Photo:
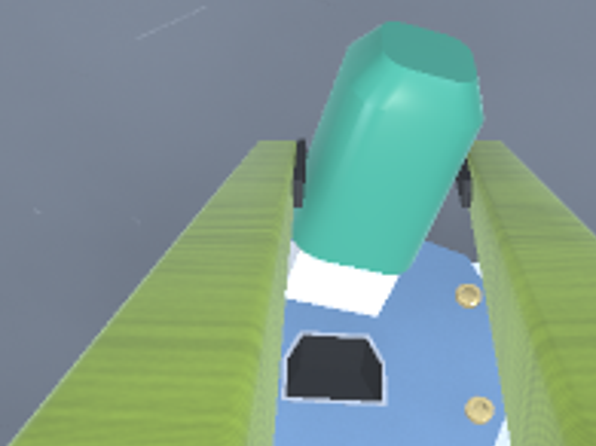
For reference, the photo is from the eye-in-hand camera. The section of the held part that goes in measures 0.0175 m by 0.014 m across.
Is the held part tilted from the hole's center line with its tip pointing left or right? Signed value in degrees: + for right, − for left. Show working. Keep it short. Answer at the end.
Tip at [329, 279]
50 mm back along its center line: [428, 52]
If it were straight, that would be at [358, 63]
The difference has a component of 69.0 px right
At about 6.81 px/mm, that's 69.0 / 6.81 = 10.1 mm
Its tail end leans asin(10.1 / 50) = 12° that way, so its tip points left
Final answer: -12

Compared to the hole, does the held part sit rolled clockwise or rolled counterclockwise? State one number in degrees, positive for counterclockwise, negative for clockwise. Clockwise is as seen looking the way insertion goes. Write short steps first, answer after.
Across its tip, its midline runs from [282, 269] to [375, 289]
Matched to the hole, that would run from [282, 269] to [375, 289]
So it's rolled about 0°
Final answer: 0

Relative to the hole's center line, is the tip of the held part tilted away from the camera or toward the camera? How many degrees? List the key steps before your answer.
If it were straight, the held part would be seen about 39° from end-on
It's seen about 48° from end-on
Its tail end leans 48 - 39 = 9° away from the camera, so its tip points toward the camera
Final answer: toward, 9°

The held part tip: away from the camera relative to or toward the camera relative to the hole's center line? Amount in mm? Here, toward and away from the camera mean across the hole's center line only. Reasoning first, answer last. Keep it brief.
Tip at [329, 279], hole at [334, 367]
Gap along the axis ≈ 20.4 mm
Pushed straight in, it lands at [320, 343]
Its miss has a component of 21.3 px away from the camera
Scale that way ≈ 4.24 px/mm
Offset = 21.3 / 4.24 = 5.0 mm
Final answer: away, 5.0 mm

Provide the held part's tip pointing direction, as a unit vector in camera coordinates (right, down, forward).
[-0.31, 0.76, 0.56]

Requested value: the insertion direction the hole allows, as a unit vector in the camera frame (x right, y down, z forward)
[-0.10, 0.72, 0.69]

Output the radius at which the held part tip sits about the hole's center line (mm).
6.0 mm
